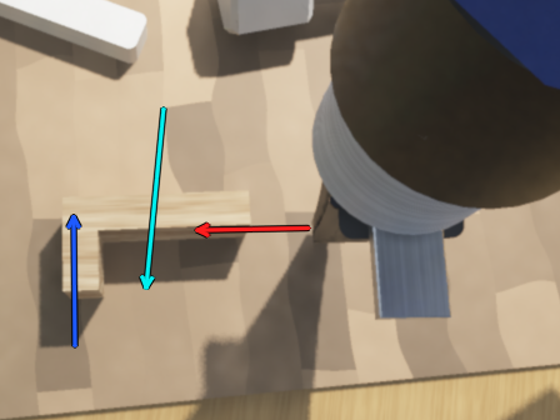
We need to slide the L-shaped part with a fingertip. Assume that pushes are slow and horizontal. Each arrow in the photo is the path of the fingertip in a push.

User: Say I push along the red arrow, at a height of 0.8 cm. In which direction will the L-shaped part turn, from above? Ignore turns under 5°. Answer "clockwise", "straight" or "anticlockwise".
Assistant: straight
